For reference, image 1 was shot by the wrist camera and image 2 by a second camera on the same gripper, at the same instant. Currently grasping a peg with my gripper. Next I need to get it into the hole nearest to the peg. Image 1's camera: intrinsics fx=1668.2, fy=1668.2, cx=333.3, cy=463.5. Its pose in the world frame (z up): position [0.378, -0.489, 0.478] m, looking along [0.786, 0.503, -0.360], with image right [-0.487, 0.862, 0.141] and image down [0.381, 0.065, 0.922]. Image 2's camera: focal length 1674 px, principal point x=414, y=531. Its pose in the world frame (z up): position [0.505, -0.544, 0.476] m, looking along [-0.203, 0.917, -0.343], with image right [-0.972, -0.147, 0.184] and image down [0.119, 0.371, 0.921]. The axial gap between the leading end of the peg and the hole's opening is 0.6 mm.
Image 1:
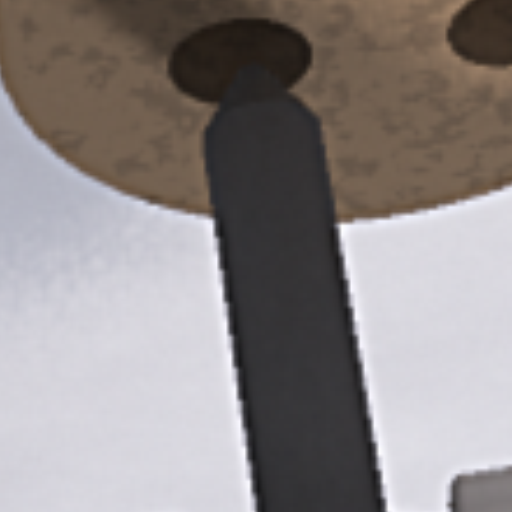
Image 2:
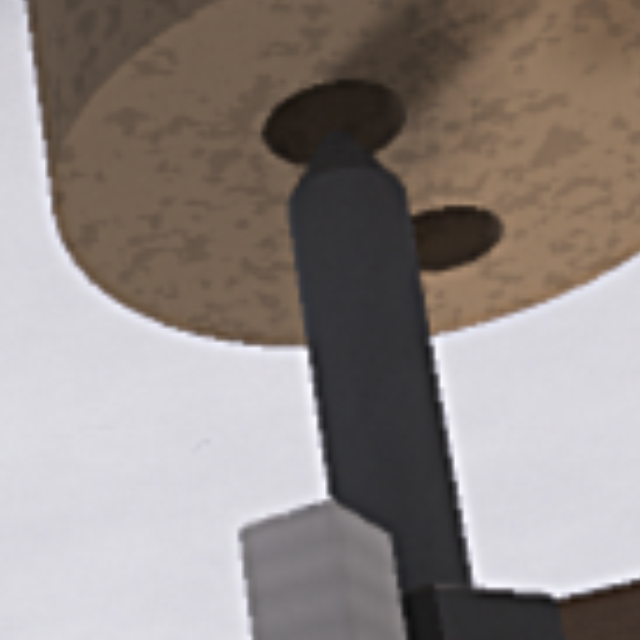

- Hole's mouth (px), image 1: x=240, y=63
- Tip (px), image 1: x=251, y=71
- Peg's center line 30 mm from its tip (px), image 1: x=303, y=401
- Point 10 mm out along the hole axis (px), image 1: x=255, y=166
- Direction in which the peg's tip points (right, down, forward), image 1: [-0.15, -0.93, 0.32]
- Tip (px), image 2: x=336, y=137
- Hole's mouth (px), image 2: x=335, y=125
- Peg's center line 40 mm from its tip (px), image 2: x=408, y=590
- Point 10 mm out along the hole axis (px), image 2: x=355, y=228
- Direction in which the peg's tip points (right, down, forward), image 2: [-0.15, -0.93, 0.32]
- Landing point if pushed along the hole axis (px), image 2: x=335, y=131
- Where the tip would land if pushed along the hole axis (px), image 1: x=250, y=64
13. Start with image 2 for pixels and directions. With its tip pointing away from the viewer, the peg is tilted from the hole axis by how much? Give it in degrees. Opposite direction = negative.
-1
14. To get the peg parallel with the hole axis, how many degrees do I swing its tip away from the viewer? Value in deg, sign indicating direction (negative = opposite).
1
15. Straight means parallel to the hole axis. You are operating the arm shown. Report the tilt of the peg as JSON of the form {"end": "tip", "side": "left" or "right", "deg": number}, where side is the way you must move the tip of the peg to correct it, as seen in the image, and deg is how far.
{"end": "tip", "side": "left", "deg": 2}
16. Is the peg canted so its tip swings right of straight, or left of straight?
Right
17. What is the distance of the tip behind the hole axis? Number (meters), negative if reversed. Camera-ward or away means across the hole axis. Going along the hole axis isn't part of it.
0.001
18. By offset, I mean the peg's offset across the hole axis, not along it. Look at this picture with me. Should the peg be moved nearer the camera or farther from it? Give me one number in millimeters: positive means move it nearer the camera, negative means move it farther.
+1 mm
